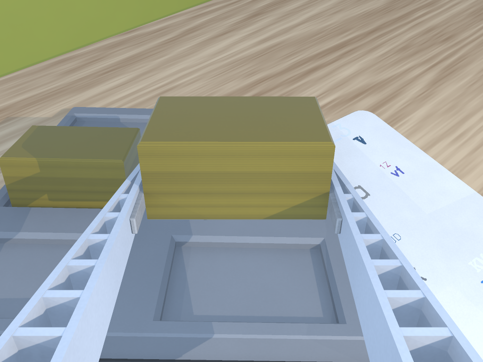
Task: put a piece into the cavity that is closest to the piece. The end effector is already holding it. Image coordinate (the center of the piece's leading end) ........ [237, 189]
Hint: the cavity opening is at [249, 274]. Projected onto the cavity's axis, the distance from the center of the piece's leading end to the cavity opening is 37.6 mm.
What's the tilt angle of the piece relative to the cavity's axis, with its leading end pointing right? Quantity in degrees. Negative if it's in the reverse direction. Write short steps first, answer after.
Leading end at [237, 189]
20 mm back along its center line: [237, 140]
If it were straight, that would be at [238, 139]
The difference has a component of 1.4 px left
At about 2.96 px/mm, that's 1.4 / 2.96 = 0.5 mm
Its rear end leans asin(0.5 / 20) = 1° that way, so its leading end points right
Answer: 1
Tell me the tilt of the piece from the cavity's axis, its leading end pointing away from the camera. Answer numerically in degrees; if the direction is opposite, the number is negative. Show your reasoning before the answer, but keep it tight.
Leading end at [237, 189]
20 mm back along its center line: [237, 140]
If it were straight, that would be at [238, 139]
The difference has a component of 0.4 px closer to the camera
At about 1.3 px/mm, that's 0.4 / 1.3 = 0.3 mm
Its rear end leans asin(0.3 / 20) = 1° that way, so its leading end points farther from the camera
Answer: 1
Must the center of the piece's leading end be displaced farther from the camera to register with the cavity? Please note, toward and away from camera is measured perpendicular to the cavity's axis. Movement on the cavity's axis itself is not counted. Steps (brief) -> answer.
Leading end at [237, 189], cavity at [249, 274]
Gap along the axis ≈ 37.6 mm
Pushed straight in, it lands at [235, 267]
Its miss has a component of 6.4 px farther from the camera
Scale that way ≈ 1.73 px/mm
Offset = 6.4 / 1.73 = 3.7 mm
Answer: No
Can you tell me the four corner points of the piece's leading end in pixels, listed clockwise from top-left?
[167, 164], [308, 164], [322, 219], [151, 219]
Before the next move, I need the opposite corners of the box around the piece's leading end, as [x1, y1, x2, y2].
[151, 164, 322, 219]
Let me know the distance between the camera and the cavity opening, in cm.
17.9 cm
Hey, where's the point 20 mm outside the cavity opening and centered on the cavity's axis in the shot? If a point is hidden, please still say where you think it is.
[250, 234]
